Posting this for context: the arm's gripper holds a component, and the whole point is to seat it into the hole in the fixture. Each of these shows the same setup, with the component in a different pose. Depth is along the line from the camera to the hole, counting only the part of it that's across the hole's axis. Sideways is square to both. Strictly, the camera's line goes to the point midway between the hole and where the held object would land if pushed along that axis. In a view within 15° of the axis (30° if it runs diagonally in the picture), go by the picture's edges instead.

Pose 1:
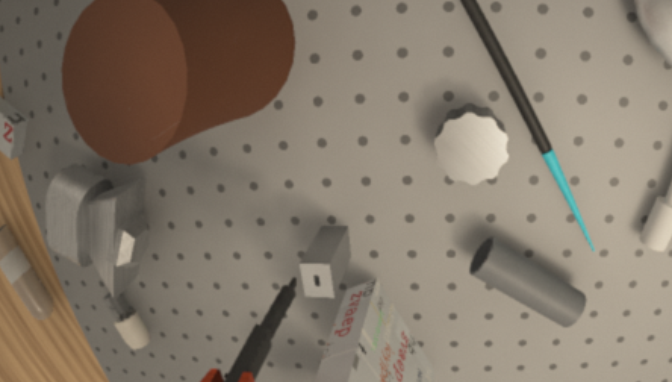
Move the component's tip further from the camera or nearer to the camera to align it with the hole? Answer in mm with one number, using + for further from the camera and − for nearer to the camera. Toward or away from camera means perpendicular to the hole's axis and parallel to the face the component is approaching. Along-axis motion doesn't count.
3.4
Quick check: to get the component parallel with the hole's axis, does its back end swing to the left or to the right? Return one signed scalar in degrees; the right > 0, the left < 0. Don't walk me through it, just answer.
2
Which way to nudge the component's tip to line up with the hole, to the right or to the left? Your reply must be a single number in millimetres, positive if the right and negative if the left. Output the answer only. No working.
7.1
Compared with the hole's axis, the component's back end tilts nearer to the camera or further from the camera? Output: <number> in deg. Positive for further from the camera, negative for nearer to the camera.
15
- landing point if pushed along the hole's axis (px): (303, 265)

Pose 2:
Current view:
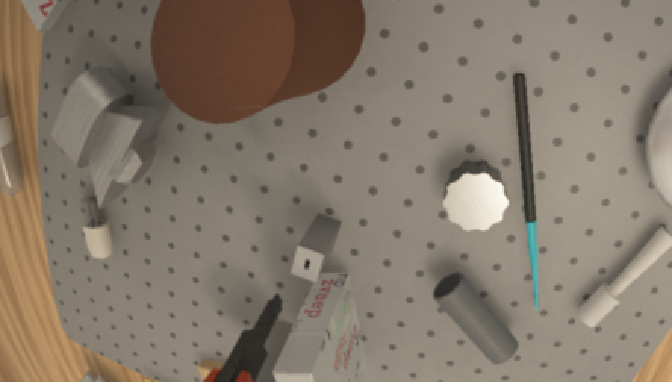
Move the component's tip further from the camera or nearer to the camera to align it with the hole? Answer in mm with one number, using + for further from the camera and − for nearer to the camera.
0.7
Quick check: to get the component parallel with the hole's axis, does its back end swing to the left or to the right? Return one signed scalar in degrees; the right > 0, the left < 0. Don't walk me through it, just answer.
0
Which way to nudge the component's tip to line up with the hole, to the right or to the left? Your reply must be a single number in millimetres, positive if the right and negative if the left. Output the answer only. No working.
3.3
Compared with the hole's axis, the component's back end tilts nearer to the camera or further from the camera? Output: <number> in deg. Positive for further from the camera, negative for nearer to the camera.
0
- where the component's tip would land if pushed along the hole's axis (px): (301, 259)

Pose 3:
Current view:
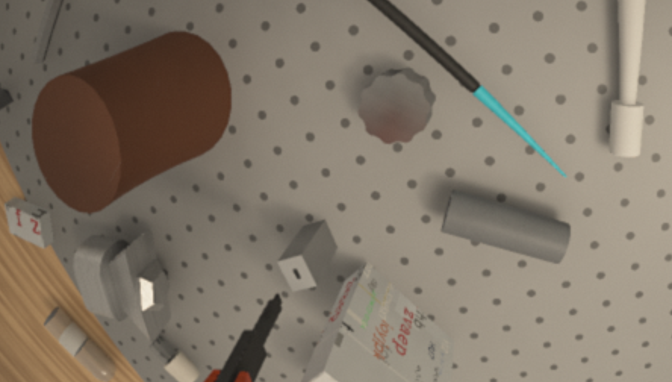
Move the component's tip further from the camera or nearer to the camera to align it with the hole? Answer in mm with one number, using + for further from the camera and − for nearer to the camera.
0.8
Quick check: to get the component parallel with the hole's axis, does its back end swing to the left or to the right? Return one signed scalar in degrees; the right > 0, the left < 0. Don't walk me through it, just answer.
-2
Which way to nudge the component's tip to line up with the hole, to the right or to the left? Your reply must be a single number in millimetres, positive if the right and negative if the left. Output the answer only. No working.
1.0
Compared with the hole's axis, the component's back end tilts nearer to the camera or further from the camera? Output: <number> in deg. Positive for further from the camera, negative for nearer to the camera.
-2
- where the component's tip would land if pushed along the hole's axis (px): (295, 271)
